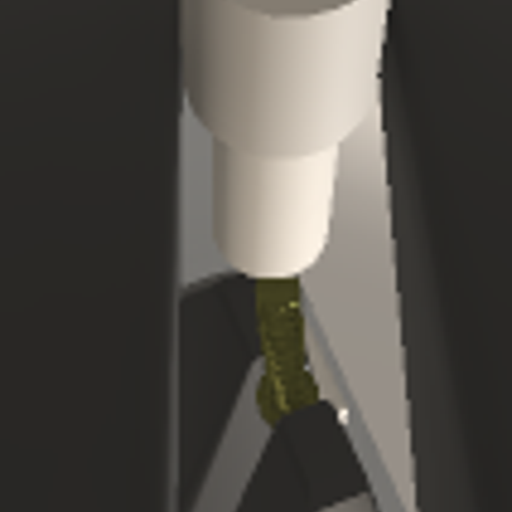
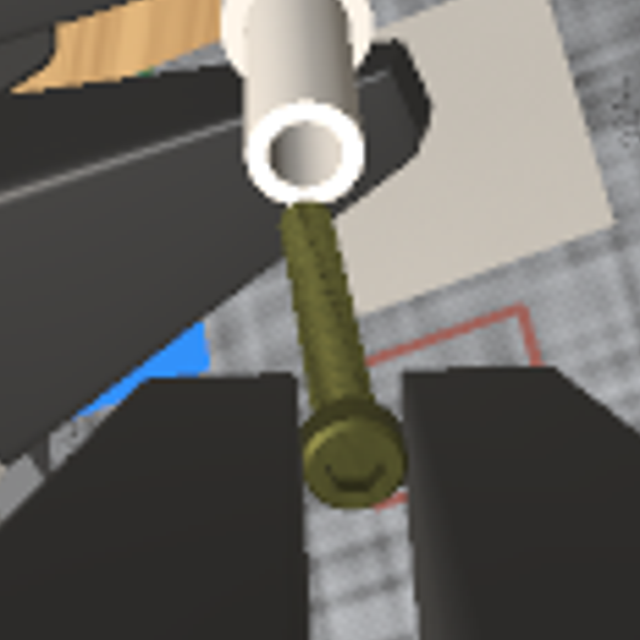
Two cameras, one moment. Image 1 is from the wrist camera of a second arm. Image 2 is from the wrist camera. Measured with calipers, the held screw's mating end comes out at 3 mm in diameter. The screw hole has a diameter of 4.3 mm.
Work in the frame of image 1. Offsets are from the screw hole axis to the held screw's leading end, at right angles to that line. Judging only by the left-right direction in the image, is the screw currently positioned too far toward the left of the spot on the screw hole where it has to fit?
No

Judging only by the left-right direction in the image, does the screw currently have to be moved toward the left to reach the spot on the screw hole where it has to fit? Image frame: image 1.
Yes

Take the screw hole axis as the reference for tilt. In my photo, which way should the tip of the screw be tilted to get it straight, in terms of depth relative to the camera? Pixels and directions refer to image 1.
Away from the camera

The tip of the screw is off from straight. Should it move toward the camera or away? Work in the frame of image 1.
away

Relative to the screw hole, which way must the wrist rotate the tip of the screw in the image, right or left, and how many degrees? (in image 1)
Right, 3 degrees
